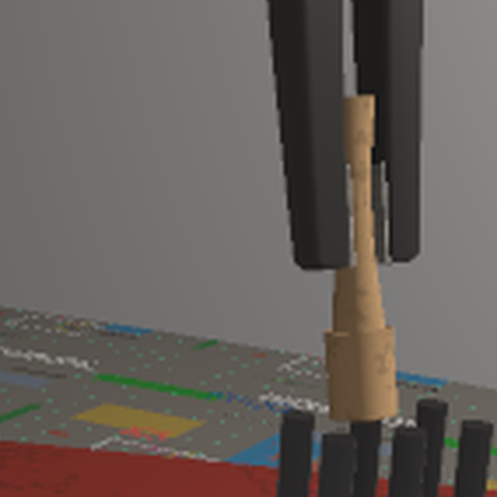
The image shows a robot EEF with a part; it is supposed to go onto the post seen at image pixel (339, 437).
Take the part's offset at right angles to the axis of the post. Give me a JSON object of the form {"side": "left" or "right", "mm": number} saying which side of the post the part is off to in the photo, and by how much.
{"side": "right", "mm": 3.7}

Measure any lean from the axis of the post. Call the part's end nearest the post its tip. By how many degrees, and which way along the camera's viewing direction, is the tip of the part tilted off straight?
6° toward the camera

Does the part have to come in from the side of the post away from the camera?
Yes

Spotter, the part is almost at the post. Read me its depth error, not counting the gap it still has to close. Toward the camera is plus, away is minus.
-3.7 mm

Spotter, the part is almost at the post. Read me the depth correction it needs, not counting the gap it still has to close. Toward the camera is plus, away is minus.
+3.7 mm

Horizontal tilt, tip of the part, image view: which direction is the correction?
Left

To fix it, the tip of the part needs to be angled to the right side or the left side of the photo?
It needs to be angled to the left side.
